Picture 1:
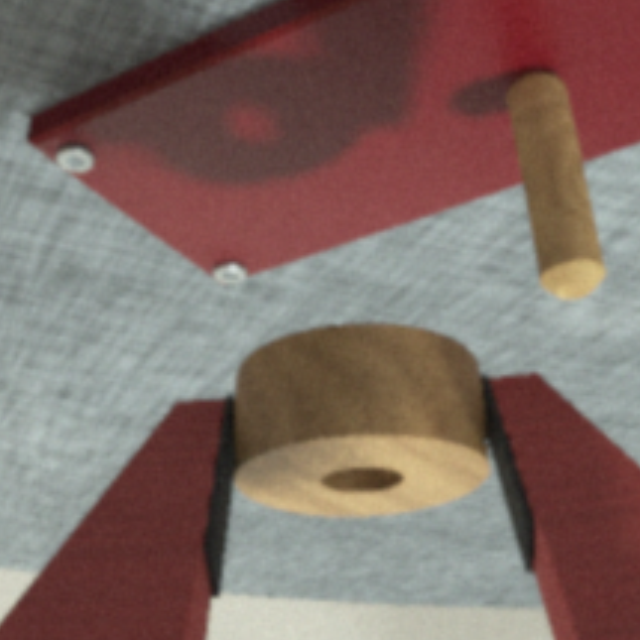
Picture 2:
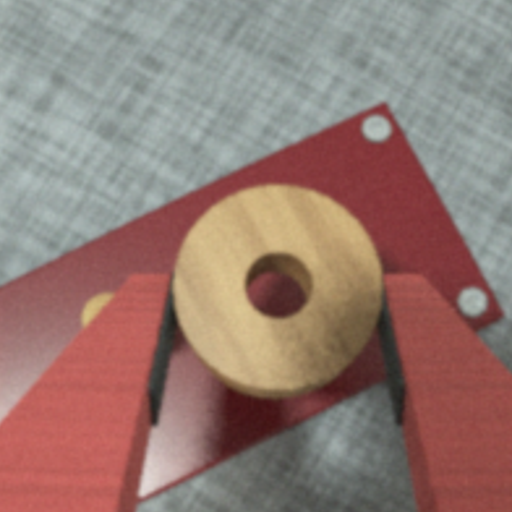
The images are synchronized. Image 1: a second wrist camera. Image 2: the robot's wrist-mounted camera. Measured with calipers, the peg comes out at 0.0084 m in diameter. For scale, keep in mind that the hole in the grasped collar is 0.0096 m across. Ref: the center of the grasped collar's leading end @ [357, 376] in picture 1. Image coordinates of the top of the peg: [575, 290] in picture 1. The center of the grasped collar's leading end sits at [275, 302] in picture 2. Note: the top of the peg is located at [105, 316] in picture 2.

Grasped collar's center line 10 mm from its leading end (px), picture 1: [361, 454]
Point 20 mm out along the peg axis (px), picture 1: [601, 440]
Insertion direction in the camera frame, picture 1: [-0.05, -0.81, 0.58]
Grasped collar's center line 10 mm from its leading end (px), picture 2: [277, 289]
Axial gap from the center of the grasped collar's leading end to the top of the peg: 9 mm
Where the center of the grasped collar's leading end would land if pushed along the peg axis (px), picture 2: [274, 313]
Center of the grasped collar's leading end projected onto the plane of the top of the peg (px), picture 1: [353, 309]
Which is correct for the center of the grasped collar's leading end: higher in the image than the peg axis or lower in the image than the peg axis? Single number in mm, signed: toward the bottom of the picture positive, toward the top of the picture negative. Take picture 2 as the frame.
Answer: -1
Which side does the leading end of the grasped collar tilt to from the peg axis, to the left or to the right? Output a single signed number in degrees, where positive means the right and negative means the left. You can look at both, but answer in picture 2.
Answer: -1.1
